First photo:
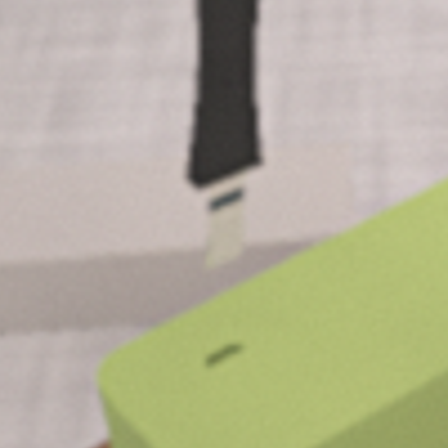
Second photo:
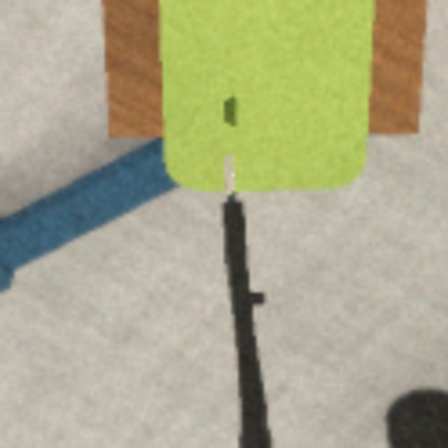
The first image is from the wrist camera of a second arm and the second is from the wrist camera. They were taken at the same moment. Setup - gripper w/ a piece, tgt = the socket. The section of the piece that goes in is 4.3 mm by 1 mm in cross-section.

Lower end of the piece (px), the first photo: (222, 259)
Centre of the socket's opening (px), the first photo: (221, 354)
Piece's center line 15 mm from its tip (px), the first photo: (225, 138)
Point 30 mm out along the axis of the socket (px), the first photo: (184, 119)
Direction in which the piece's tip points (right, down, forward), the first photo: [-0.07, 0.75, 0.66]
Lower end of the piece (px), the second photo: (228, 169)
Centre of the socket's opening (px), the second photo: (230, 111)
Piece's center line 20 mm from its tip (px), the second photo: (239, 289)
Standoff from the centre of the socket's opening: 12 mm
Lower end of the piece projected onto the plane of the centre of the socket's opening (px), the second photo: (230, 100)
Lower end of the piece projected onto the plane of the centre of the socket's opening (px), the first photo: (235, 347)
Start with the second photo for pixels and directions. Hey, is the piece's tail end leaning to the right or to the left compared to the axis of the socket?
Right
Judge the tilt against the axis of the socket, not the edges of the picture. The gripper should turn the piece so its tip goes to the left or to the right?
So the tip goes to the right.
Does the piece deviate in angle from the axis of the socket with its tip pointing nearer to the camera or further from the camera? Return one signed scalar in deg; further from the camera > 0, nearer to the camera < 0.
+6
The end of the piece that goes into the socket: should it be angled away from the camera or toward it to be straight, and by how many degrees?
Toward the camera, 6°
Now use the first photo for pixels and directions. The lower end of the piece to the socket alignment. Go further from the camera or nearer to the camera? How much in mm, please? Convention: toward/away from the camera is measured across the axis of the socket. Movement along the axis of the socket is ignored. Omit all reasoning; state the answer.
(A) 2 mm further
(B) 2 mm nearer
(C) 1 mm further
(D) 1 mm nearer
D
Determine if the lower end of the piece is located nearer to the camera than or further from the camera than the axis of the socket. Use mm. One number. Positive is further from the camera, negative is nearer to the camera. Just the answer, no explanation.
+1
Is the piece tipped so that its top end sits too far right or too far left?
right
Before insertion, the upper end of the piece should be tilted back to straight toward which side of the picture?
Left
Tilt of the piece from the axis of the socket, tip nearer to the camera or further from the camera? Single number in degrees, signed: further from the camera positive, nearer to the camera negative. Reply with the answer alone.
+1
